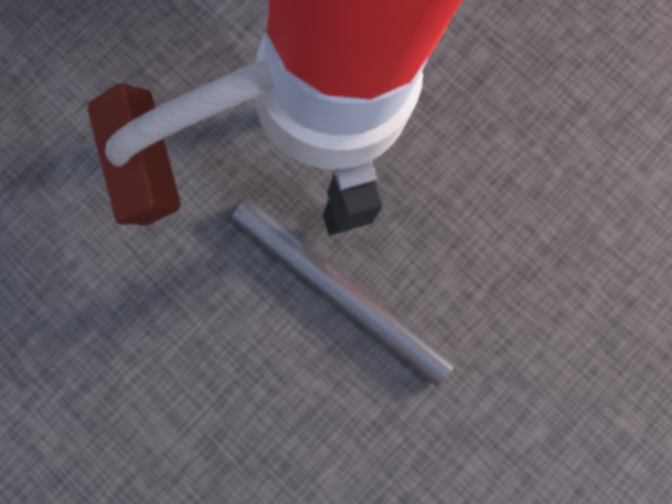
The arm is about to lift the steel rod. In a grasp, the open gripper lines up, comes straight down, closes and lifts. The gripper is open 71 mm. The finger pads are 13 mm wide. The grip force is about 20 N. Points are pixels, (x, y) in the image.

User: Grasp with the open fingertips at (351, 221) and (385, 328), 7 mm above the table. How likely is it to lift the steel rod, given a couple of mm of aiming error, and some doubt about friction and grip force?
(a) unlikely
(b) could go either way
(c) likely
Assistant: a
